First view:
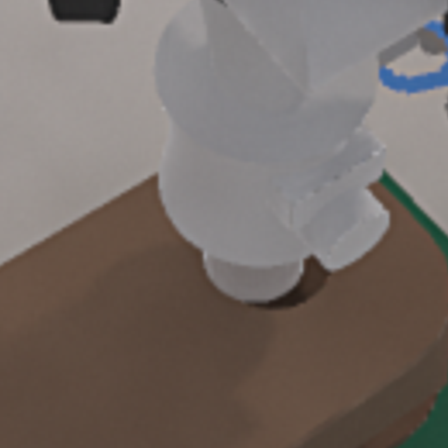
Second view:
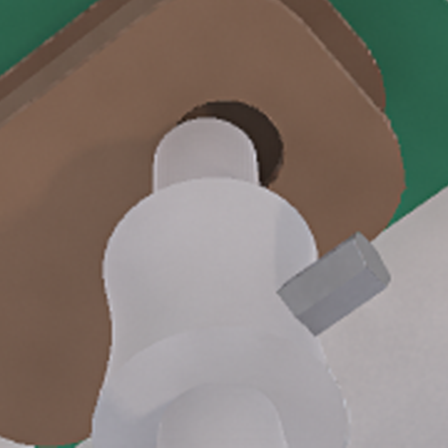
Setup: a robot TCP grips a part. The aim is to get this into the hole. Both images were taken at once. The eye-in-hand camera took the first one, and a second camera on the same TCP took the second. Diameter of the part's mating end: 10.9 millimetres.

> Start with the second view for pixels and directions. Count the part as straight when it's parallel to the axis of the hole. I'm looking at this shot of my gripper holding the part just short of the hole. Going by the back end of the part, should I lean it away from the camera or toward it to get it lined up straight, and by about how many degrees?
Toward the camera, 5°
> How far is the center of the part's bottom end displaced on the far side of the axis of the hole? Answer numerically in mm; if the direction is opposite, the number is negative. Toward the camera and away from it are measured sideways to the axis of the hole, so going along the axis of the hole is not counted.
0.5
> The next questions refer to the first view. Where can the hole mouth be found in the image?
[274, 259]
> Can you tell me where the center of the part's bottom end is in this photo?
[254, 258]
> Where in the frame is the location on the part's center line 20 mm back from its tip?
[260, 163]
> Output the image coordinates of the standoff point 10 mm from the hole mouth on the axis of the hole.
[273, 207]
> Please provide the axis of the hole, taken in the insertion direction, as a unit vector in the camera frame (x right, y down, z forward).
[-0.01, 0.62, 0.79]
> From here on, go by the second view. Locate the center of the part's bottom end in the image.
[205, 160]
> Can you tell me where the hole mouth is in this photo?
[225, 153]
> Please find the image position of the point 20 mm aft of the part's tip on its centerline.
[212, 286]
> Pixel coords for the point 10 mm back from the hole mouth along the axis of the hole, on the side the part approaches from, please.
[224, 203]
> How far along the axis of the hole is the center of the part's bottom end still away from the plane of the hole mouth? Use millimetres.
0.7 mm
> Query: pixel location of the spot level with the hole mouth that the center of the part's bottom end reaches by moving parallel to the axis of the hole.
[205, 156]
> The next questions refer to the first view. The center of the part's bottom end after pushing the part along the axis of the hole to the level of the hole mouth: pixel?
[254, 262]
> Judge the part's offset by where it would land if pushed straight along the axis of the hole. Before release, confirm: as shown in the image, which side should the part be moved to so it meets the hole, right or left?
Right
